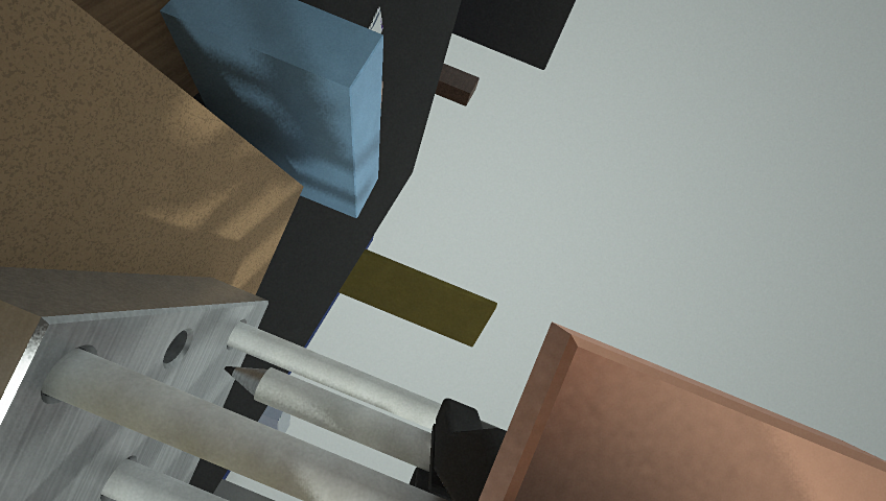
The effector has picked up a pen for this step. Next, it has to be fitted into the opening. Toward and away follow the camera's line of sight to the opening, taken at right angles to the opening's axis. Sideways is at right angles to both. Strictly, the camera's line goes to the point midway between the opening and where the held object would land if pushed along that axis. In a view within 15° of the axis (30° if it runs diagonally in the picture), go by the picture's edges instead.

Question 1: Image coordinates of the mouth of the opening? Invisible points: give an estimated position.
(178, 348)

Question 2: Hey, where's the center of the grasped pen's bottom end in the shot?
(225, 367)

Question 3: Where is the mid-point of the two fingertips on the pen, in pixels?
(442, 450)

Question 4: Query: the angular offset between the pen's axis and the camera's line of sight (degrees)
72 deg

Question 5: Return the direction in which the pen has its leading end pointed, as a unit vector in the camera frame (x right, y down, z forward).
[-0.93, -0.38, 0.01]

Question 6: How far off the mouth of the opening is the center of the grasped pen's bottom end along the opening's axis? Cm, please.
1.4 cm

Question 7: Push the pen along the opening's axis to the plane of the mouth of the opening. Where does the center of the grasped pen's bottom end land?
(178, 348)

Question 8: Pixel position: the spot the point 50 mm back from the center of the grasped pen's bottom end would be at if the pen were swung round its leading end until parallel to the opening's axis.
(397, 438)

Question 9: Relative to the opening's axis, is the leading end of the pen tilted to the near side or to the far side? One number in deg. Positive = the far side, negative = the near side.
0

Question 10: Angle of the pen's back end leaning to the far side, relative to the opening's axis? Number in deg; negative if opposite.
0

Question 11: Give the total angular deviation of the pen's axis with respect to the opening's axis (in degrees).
0 deg
